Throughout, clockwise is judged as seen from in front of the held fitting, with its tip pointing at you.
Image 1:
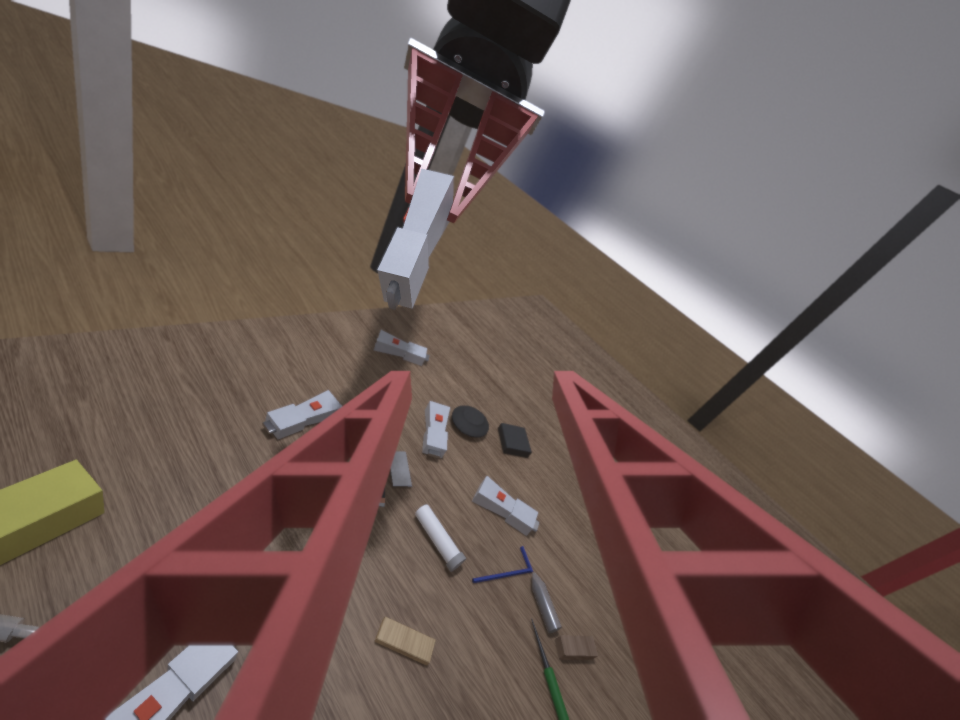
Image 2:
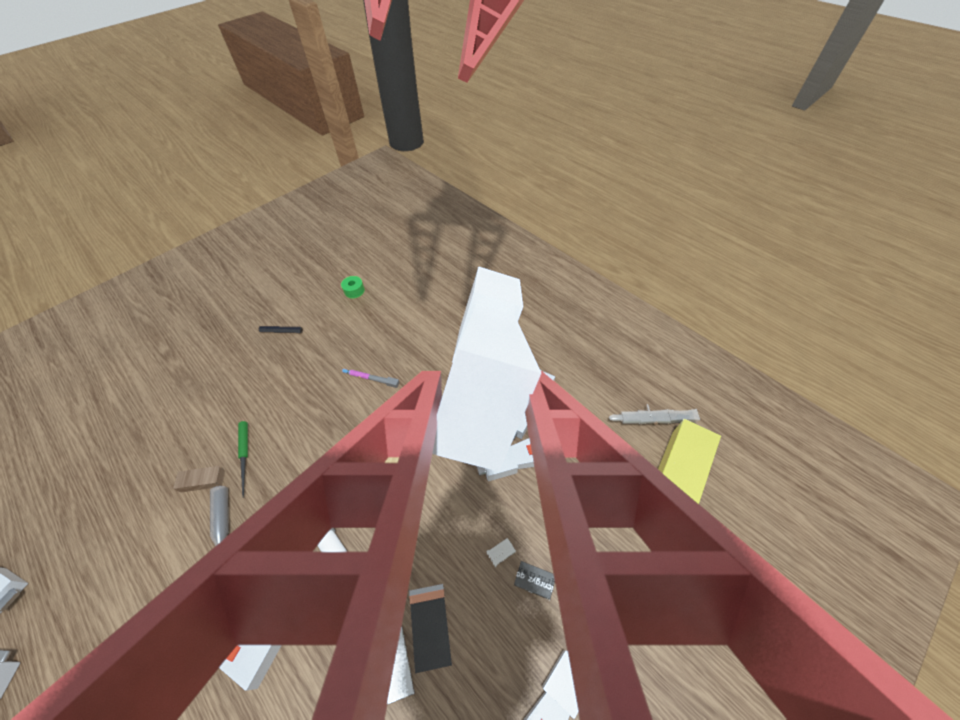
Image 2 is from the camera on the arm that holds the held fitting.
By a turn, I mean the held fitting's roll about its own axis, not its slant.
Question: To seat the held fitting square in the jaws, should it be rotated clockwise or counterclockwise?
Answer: Clockwise

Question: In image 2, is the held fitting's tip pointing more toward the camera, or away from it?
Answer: Away
